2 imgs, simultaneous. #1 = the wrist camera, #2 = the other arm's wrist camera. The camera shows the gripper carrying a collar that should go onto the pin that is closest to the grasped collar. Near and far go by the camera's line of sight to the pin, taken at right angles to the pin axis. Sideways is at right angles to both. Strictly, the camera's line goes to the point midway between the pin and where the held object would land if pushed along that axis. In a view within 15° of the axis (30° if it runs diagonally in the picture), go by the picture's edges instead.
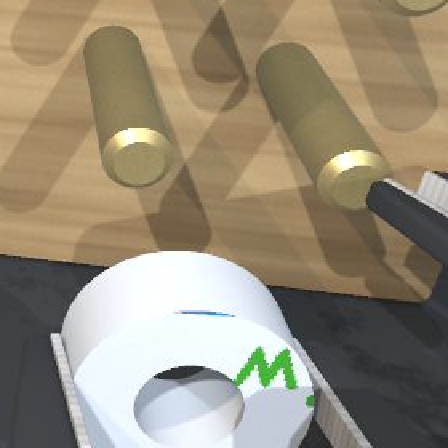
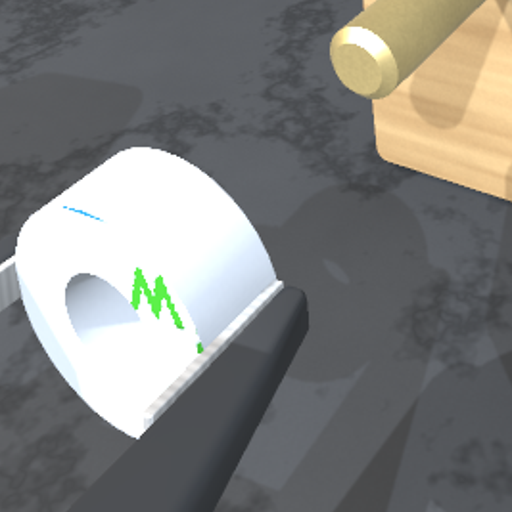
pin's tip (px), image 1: (138, 163)
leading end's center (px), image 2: (183, 257)
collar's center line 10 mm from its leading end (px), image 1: (183, 387)
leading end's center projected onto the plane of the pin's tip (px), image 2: (360, 92)
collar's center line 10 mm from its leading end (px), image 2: (130, 305)
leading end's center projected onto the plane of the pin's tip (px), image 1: (135, 183)
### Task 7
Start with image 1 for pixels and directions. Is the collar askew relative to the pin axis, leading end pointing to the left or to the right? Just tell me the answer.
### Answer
left
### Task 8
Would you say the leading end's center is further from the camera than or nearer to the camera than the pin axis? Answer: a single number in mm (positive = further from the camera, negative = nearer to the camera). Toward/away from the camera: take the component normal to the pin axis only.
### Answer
+4
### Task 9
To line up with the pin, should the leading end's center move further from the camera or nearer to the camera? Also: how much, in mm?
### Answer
nearer, 4 mm
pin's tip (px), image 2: (356, 68)
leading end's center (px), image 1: (170, 341)
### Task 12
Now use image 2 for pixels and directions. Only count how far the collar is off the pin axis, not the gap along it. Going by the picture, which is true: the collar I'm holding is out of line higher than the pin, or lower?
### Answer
lower
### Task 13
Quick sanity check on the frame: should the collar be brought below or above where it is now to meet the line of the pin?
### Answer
Above
